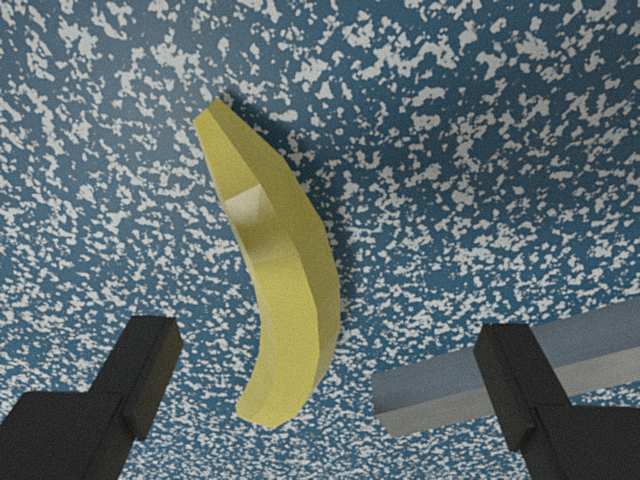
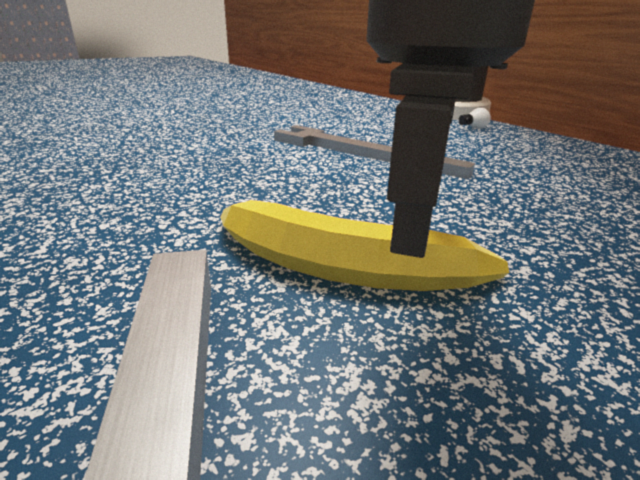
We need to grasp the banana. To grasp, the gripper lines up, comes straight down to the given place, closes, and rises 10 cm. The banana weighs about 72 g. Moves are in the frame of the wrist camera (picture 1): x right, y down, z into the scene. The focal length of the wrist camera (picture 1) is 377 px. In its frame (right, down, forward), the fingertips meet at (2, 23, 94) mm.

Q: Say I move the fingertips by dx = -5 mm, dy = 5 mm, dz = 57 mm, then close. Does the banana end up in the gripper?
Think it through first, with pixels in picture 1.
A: Open fingertips: (219, 308) and (403, 312)
Their height above the table: 7 mm
Way in: clear.
The fingers overlap it by 20 mm from their tips.
Width at the pads: 30 mm
Once gripped, the pads press on it head-on.
Weight: about 72 g
Center of mass: (283, 321), 7 mm horizontally from the middle of where it's gripped
The pads can hold that.
Answer: Yes
